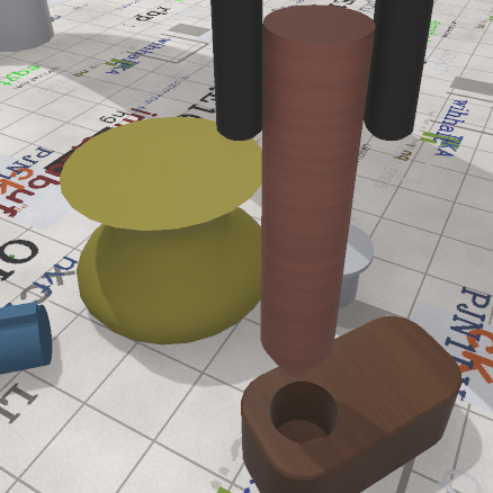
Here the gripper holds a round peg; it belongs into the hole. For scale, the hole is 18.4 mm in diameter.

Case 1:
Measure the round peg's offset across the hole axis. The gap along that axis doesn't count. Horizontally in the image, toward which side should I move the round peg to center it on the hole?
The right.

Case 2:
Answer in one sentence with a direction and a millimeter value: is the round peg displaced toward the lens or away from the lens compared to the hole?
It is displaced 2.4 mm away from the lens.

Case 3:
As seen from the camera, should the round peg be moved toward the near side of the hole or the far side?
near

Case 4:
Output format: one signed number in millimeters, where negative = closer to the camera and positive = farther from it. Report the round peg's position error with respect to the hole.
2.4
